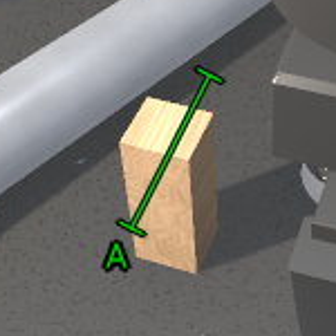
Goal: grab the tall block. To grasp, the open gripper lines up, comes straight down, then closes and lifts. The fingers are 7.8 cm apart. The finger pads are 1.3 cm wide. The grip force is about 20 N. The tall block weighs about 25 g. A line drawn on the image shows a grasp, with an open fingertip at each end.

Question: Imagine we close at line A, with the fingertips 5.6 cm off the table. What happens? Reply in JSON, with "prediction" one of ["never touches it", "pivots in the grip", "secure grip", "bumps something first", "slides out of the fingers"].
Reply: {"prediction": "secure grip"}
